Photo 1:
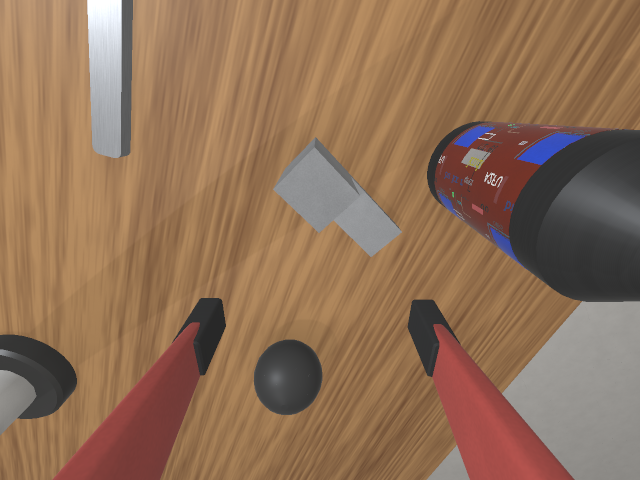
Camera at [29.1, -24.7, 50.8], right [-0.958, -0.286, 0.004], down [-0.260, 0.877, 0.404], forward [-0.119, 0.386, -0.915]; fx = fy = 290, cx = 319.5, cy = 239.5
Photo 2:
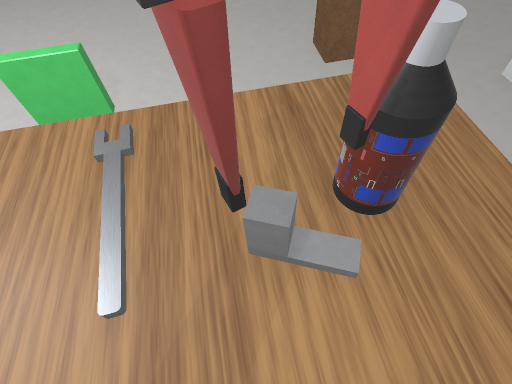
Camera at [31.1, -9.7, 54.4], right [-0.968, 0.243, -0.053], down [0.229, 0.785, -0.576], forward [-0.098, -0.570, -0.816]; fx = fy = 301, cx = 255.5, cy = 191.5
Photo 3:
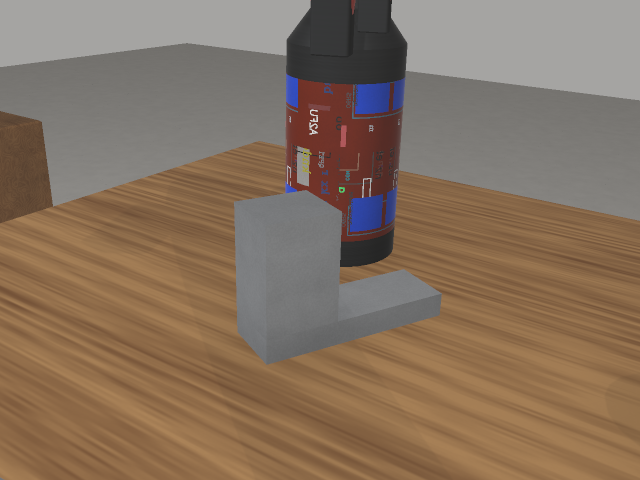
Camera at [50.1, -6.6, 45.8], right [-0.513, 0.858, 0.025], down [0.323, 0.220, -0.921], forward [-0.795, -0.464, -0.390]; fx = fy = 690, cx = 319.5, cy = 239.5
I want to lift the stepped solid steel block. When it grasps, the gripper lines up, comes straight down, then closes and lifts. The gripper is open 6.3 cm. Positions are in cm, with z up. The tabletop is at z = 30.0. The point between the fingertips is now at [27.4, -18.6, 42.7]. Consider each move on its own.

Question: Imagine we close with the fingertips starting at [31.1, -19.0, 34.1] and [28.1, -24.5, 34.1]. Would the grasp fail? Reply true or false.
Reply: false

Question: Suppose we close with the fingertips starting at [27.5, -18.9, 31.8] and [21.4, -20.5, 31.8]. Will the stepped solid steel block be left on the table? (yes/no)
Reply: yes

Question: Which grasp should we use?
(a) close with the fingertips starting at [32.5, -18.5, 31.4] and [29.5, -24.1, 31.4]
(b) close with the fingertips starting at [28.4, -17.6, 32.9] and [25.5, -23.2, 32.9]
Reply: (b)

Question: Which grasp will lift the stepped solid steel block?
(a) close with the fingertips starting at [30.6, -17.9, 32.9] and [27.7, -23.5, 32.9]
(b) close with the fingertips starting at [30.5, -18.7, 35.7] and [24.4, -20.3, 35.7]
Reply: (a)

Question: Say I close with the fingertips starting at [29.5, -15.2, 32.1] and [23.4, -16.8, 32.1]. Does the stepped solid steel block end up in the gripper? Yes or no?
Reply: No

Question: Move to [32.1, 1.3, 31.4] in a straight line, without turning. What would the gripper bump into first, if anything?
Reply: The ball
